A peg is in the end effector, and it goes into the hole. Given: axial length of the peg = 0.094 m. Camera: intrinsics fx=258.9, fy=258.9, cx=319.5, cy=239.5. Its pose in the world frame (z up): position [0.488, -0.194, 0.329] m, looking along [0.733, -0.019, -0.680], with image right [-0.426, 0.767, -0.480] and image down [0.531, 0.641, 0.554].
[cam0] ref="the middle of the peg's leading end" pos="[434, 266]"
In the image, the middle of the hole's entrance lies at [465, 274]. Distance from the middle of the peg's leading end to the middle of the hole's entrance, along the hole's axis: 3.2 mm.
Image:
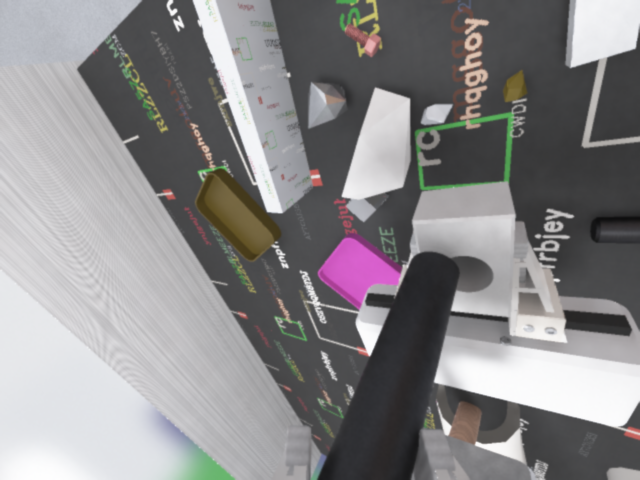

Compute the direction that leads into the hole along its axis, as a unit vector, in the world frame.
[0.05, -0.04, -1.00]
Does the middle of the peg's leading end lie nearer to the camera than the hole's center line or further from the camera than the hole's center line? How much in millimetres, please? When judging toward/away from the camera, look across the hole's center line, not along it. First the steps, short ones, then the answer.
Tip at [434, 266], hole at [465, 274]
Gap along the axis ≈ 3.2 mm
Pushed straight in, it lands at [435, 262]
Its miss has a component of 8.7 px nearer to the camera
Scale that way ≈ 1.71 px/mm
Offset = 8.7 / 1.71 = 5.1 mm
So: 5.1 mm nearer
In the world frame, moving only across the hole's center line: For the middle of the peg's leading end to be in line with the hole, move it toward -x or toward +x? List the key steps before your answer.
Move to the right ≈ 12.4 mm, along [-0.66, 0.75, -0.06]
Move further from the camera ≈ 5.1 mm, along [0.75, 0.66, 0.01]
x: 12.4 × -0.66 + 5.1 × 0.75 = -4.4 mm
So: -x
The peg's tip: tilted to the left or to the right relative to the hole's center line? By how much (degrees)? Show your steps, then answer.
Tip at [434, 266]
50 mm back along its center line: [400, 368]
If it were straight, that would be at [416, 368]
The difference has a component of 17.1 px to the left
At about 3.41 px/mm, that's 17.1 / 3.41 = 5.0 mm
Its tail end leans asin(5.0 / 50) = 6° that way, so its tip points to the right
So: 6° right
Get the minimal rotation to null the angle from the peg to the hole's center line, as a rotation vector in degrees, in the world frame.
[-1, -7, 0]
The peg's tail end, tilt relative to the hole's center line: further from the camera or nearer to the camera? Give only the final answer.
Further
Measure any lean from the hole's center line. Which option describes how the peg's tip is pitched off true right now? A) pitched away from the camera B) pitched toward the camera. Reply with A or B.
B
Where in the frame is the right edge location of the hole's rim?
[493, 278]
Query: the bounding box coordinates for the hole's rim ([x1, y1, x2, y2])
[439, 255, 493, 292]
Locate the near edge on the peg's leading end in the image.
[435, 252]
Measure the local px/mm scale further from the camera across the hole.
1.7
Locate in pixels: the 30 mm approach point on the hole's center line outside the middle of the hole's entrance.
[462, 328]
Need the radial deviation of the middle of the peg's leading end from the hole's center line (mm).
13.4
